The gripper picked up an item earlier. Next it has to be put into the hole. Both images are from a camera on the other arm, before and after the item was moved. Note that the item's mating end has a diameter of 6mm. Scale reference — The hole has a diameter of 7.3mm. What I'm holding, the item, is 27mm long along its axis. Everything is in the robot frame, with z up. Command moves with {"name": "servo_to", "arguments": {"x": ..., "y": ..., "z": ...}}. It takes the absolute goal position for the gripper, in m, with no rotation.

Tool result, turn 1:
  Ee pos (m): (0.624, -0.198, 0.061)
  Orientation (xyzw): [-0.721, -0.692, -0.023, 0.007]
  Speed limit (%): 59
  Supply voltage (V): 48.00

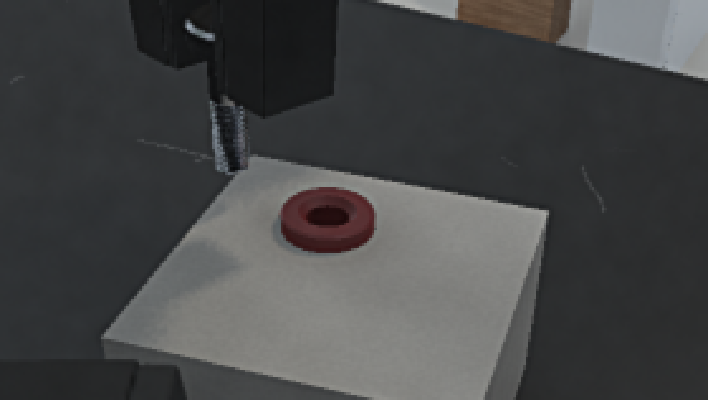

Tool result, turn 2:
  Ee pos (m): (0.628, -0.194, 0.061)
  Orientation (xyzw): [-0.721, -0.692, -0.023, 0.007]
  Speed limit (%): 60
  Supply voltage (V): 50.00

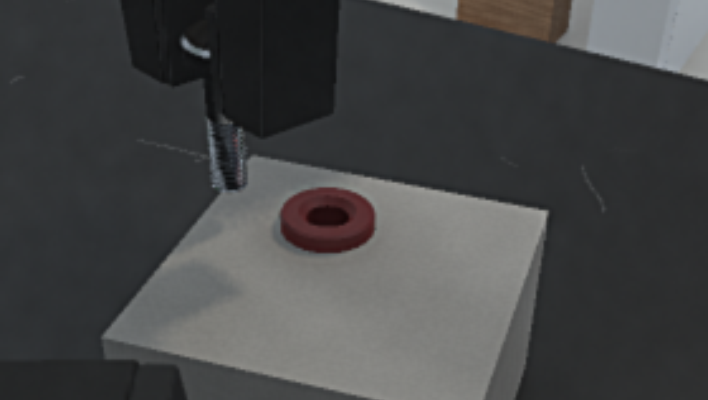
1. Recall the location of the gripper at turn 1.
(0.624, -0.198, 0.061)
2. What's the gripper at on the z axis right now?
0.061 m
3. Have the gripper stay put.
{"name": "servo_to", "arguments": {"x": 0.628, "y": -0.194, "z": 0.061}}
